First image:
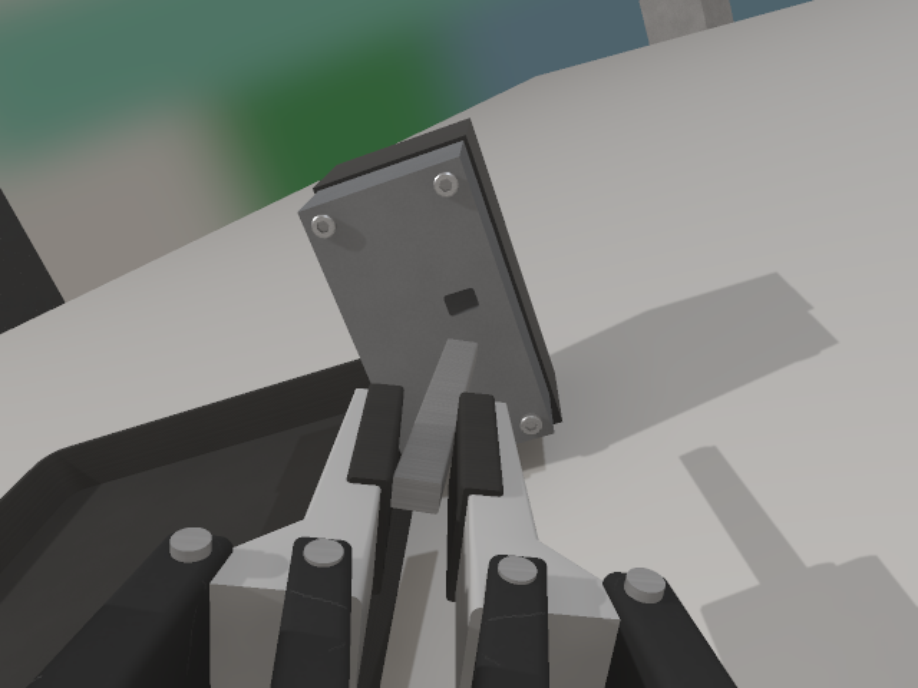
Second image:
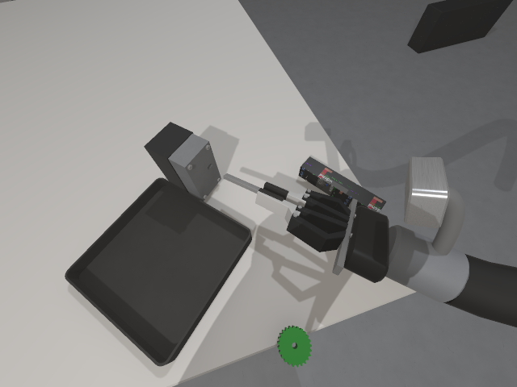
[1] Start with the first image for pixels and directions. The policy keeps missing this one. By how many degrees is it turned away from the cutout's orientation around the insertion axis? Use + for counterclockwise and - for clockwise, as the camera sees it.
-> -25.5°
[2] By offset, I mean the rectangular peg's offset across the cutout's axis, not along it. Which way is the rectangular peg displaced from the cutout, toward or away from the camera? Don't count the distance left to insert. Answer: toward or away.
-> away
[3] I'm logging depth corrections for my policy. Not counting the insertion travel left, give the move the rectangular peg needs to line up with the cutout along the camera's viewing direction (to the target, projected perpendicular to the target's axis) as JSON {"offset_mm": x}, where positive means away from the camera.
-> {"offset_mm": -3.5}
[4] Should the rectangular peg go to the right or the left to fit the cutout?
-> It should go to the left.
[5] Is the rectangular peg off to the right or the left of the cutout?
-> It's off to the right.
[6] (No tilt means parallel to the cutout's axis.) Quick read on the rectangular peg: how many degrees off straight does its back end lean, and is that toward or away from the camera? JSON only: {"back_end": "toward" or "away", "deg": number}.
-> {"back_end": "toward", "deg": 6.3}
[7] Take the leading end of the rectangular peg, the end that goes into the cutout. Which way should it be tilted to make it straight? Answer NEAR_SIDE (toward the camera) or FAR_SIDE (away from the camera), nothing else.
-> NEAR_SIDE
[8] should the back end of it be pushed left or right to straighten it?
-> right
